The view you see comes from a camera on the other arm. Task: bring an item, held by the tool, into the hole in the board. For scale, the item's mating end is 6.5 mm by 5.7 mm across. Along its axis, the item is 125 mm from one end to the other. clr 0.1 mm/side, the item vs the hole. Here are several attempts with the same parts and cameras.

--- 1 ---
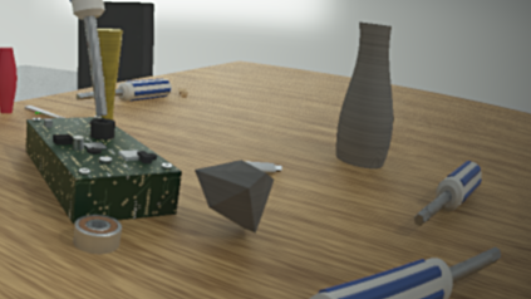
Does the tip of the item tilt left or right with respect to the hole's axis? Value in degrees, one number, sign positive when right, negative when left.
9
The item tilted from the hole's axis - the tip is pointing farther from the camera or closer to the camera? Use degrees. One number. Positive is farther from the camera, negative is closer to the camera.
-11
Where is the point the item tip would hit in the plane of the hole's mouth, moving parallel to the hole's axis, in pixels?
(101,120)

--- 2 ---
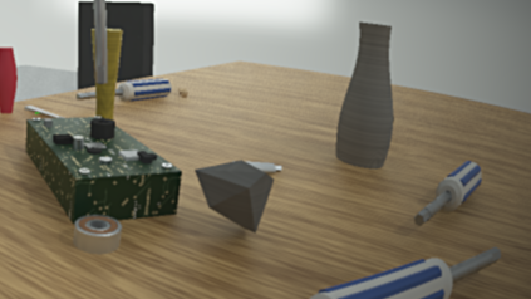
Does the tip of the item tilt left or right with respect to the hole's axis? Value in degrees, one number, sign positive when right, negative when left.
2
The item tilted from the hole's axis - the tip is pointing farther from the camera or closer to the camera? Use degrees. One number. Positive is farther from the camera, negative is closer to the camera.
-2
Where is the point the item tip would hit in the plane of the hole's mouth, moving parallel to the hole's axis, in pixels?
(100,119)

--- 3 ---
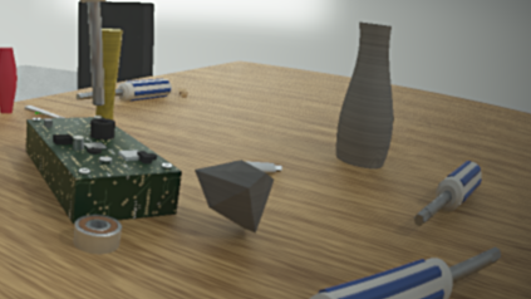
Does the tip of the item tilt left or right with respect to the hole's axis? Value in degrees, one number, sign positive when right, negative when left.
4
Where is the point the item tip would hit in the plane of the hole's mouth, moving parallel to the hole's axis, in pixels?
(97,121)

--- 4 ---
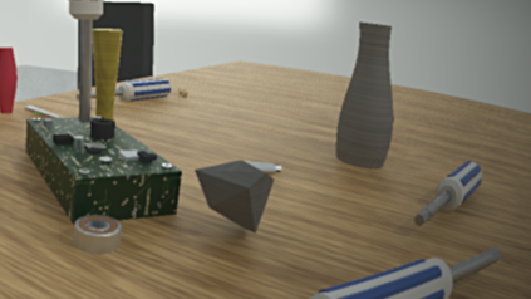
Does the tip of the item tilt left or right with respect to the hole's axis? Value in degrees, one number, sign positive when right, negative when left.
0
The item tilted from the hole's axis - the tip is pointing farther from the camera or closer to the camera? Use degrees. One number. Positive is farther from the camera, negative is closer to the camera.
2
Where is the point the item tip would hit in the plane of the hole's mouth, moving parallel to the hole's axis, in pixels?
(84,121)

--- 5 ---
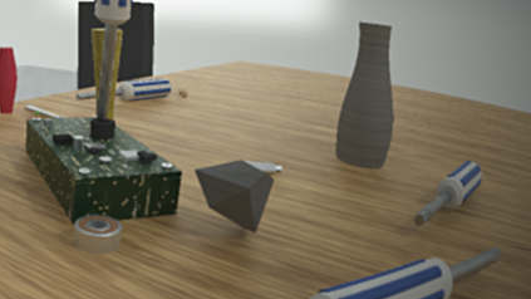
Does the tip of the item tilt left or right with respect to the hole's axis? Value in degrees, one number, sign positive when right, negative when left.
-4
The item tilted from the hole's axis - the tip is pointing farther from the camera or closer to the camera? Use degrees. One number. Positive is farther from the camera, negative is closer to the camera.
12
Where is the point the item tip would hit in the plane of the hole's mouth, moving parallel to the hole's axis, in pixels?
(101,119)

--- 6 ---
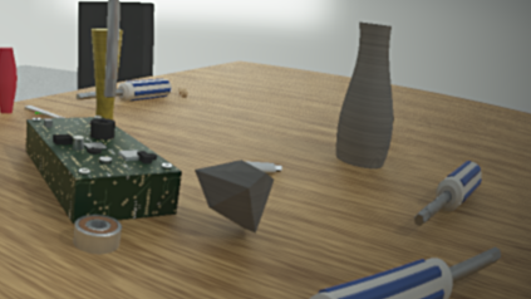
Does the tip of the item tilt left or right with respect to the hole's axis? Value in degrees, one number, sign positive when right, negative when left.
-1
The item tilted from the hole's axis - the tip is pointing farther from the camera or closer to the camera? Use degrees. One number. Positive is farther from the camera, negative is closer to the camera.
-5
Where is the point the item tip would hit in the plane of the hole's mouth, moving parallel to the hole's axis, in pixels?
(108,122)

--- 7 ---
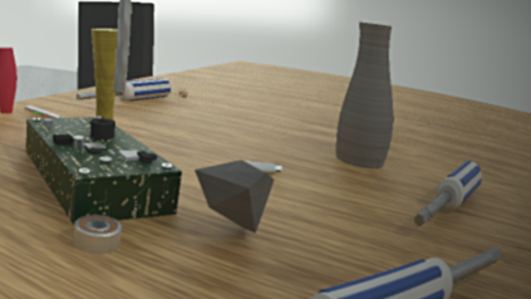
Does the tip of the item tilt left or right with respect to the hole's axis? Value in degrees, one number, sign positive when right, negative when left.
-3
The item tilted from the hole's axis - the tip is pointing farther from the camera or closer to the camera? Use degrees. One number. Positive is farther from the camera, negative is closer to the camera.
-6
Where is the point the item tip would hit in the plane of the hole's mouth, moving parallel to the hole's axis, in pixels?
(117,124)

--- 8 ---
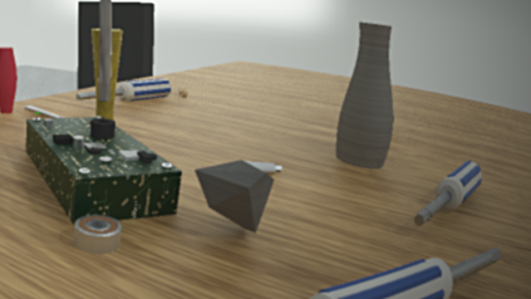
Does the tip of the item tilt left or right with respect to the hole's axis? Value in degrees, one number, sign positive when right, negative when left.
0
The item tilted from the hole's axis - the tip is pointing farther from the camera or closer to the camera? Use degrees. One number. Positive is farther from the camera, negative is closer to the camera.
0
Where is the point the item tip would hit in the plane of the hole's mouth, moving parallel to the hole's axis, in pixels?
(103,121)
